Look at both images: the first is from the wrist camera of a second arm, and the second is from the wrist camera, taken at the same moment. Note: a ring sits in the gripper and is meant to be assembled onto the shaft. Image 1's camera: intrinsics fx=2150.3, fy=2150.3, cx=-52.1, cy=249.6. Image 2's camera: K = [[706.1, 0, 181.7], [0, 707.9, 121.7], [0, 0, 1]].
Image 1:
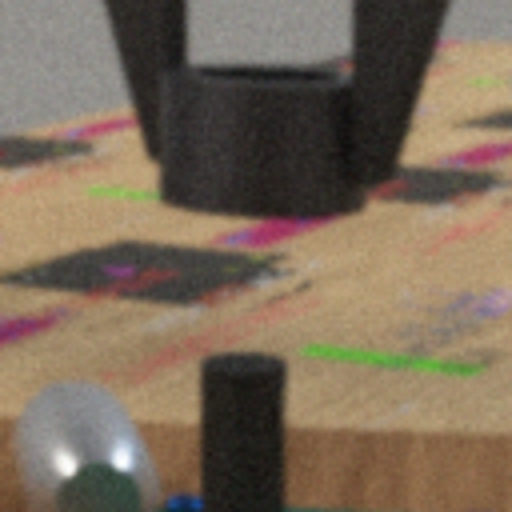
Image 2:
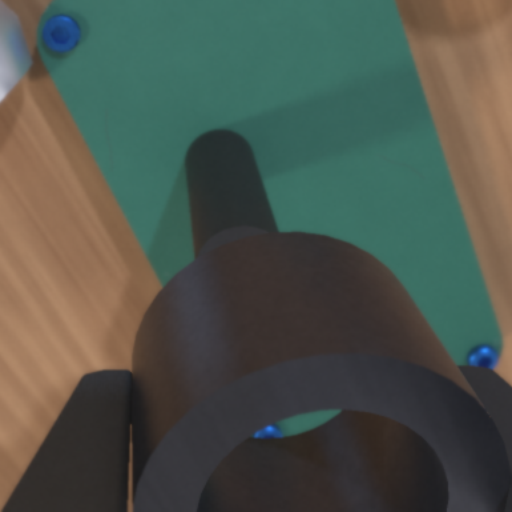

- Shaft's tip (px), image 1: [243, 362]
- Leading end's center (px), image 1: [261, 202]
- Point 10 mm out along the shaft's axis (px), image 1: [243, 296]
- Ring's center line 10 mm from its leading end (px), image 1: [264, 135]
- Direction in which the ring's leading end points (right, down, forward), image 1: [-0.02, 0.98, 0.19]
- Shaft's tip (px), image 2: [241, 266]
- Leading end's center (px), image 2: [276, 360]
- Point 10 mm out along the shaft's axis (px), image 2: [251, 311]
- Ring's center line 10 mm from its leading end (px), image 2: [298, 430]
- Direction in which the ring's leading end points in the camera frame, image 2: [-0.07, -0.33, 0.94]
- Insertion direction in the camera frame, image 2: [-0.04, -0.37, 0.93]
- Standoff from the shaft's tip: 23.7 mm
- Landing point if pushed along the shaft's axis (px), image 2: [248, 242]
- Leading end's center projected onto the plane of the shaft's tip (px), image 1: [261, 357]

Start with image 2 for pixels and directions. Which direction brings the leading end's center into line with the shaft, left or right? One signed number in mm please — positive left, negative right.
1.6

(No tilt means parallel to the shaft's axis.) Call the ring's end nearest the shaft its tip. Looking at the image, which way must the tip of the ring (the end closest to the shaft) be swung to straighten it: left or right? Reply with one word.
right

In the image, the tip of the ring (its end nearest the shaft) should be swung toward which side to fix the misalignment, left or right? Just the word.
right

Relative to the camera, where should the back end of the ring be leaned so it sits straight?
Away from the camera

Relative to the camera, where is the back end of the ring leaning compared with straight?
Toward the camera

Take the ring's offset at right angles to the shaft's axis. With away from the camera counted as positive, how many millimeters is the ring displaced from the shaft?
-3.6 mm
